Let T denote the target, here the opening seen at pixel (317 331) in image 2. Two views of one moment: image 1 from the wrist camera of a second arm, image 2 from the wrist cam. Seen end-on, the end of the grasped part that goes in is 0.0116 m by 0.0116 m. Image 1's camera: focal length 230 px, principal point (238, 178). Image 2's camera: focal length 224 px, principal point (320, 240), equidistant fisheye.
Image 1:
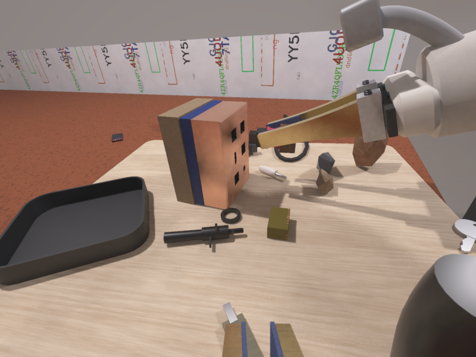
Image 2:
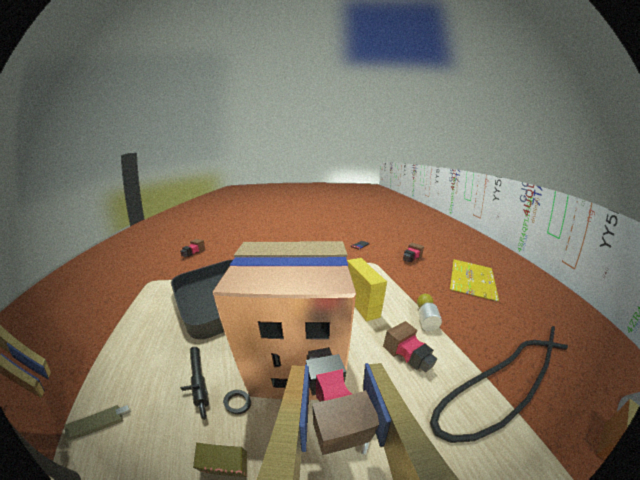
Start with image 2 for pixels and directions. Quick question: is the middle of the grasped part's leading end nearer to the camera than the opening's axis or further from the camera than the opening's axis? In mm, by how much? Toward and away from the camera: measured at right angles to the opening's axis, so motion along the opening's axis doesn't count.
Further, 11 mm

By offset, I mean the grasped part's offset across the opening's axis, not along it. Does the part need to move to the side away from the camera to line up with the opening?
No

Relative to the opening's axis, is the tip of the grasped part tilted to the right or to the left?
Left
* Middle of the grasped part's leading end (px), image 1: (249, 137)
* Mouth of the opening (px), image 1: (242, 127)
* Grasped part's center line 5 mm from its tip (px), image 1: (253, 137)
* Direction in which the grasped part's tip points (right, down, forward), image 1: [-0.99, -0.06, 0.15]
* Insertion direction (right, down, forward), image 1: [-0.93, -0.15, 0.34]
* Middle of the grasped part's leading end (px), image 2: (318, 355)
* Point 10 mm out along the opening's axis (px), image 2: (318, 344)
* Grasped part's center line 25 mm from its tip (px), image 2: (331, 393)
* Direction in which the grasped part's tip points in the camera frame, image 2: [-0.25, -0.36, 0.90]
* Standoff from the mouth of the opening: 8 mm
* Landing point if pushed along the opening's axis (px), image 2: (318, 344)
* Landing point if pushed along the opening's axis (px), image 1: (243, 136)

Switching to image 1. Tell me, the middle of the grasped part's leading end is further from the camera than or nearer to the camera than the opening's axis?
Further
